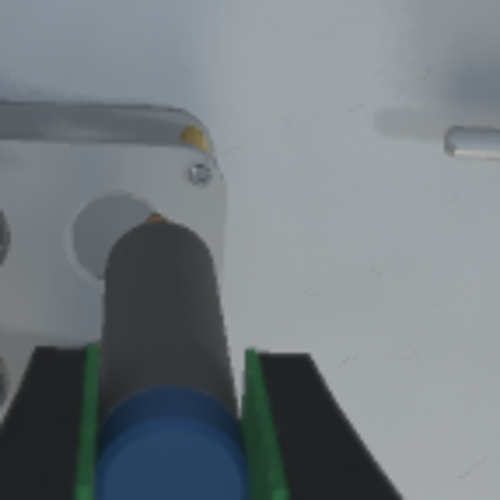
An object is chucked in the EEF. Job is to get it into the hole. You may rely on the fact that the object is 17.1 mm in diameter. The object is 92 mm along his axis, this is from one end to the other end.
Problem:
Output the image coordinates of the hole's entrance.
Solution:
(116, 241)
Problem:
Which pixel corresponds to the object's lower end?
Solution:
(156, 216)
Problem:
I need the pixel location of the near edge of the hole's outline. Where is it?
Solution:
(113, 197)
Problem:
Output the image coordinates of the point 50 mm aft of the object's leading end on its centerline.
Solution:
(163, 333)
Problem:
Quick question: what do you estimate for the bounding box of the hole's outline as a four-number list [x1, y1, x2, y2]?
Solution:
[70, 197, 163, 284]
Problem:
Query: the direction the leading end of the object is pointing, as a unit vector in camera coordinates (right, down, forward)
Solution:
[-0.01, -0.38, 0.93]
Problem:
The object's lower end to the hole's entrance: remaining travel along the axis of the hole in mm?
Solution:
17.0 mm
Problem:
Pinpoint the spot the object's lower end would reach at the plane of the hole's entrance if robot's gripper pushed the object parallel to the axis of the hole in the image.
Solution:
(153, 188)
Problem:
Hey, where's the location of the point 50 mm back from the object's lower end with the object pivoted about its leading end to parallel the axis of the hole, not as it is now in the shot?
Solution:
(171, 332)
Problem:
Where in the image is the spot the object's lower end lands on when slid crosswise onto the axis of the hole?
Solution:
(117, 273)
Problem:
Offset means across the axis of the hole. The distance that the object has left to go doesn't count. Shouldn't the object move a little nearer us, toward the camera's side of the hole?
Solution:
No
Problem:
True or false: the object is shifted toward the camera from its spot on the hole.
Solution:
True
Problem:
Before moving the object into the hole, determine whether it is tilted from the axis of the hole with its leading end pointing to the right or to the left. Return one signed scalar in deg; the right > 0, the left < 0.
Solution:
+1
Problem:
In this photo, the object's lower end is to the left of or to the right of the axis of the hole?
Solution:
Right
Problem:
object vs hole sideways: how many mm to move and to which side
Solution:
7.7 mm, left
